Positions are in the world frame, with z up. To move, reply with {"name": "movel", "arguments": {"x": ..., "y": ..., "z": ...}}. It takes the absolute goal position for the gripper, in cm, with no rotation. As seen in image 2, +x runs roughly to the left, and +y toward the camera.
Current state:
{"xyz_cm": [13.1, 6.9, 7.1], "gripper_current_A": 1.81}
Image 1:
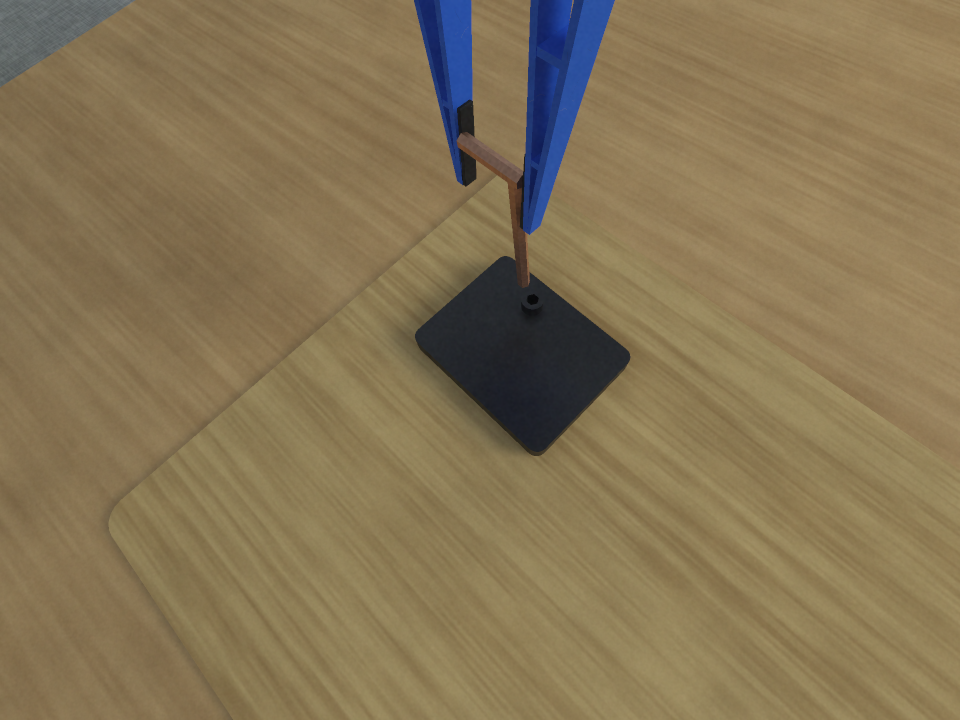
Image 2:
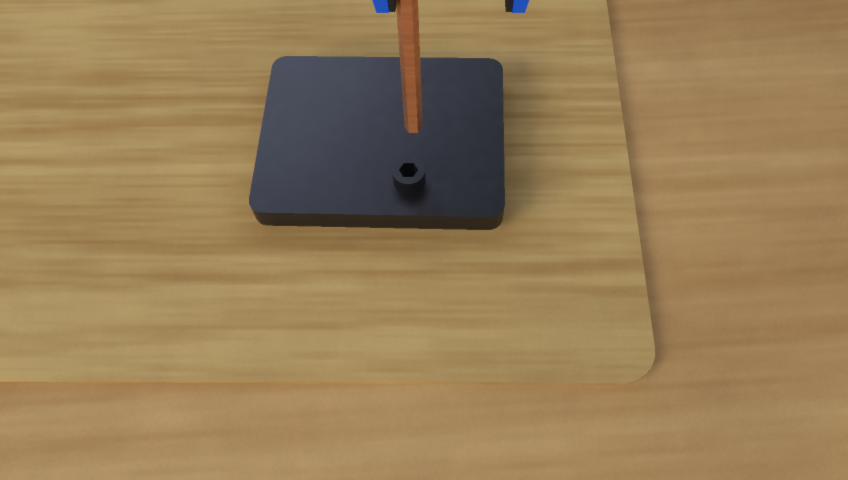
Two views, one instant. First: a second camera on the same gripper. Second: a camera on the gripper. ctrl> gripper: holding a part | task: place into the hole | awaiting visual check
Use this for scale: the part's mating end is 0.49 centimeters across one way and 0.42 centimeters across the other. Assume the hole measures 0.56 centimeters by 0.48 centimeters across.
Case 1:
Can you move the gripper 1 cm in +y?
{"name": "movel", "arguments": {"x": 13.1, "y": 7.9, "z": 7.1}}
